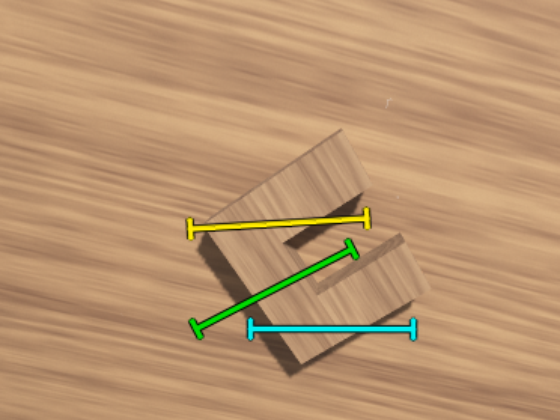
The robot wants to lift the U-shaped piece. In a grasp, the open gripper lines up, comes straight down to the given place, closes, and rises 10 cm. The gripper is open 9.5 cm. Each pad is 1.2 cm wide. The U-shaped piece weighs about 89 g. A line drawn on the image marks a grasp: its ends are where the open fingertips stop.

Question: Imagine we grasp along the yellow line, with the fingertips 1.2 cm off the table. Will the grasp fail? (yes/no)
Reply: no
